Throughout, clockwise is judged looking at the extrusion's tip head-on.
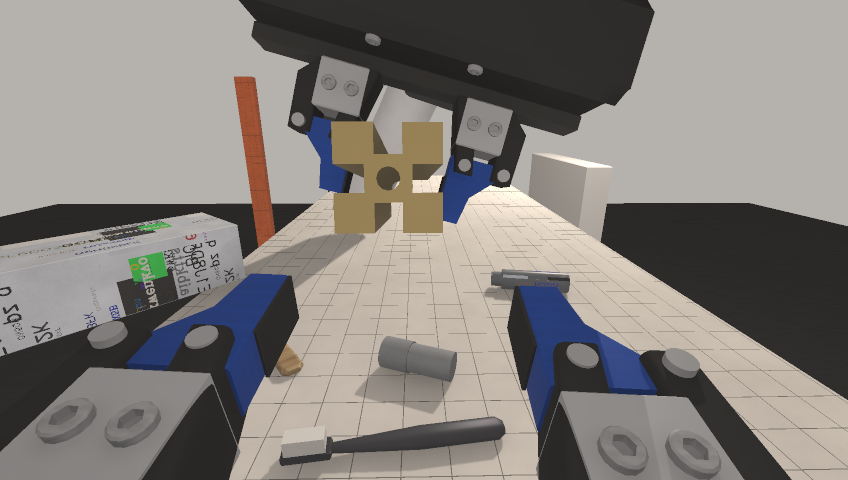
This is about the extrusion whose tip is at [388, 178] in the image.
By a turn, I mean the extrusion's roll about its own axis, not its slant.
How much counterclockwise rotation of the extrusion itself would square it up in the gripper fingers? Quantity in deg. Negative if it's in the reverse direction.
-15.1
